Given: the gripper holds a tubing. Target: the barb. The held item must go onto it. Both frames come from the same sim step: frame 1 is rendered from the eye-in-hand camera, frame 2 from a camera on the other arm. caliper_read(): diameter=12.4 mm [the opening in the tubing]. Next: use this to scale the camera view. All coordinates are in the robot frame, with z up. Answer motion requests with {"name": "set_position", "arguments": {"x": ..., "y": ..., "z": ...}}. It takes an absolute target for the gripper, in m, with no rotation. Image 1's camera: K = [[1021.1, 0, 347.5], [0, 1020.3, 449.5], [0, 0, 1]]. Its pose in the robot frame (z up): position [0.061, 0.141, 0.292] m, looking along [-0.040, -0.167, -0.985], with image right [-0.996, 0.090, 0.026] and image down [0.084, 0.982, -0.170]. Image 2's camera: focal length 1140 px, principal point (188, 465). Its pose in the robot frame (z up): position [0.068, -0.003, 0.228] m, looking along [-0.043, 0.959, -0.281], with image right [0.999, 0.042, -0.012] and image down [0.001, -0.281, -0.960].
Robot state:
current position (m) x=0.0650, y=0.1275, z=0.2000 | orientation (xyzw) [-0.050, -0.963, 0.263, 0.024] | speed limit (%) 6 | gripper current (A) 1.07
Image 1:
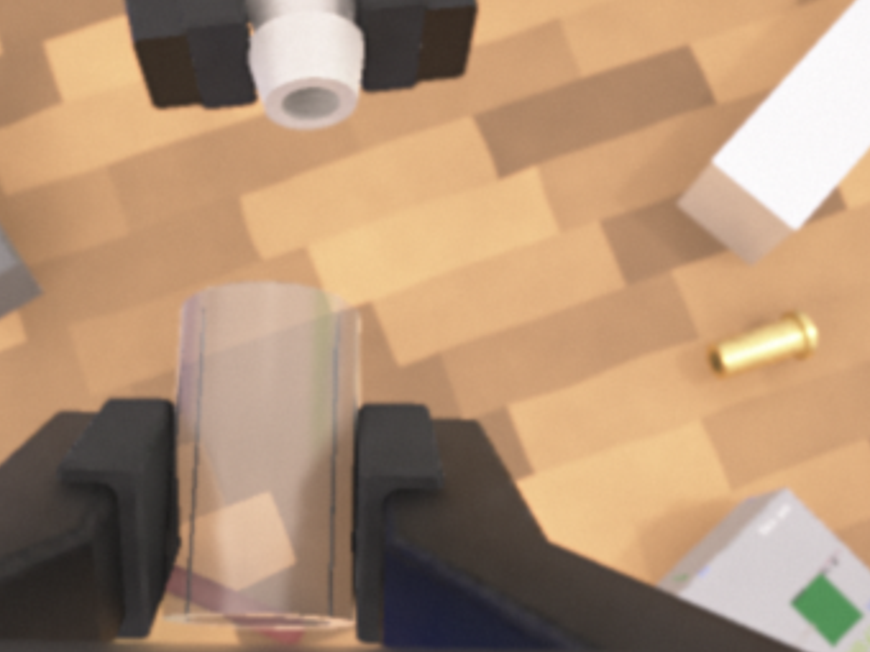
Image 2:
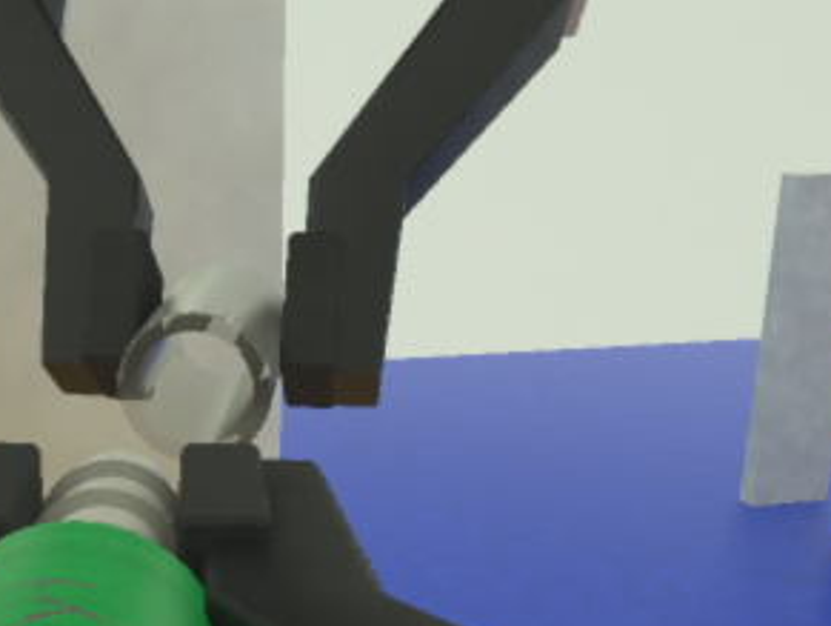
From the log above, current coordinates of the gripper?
x=0.0650, y=0.1275, z=0.2000
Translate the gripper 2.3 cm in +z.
{"name": "set_position", "arguments": {"x": 0.0650, "y": 0.1275, "z": 0.2230}}
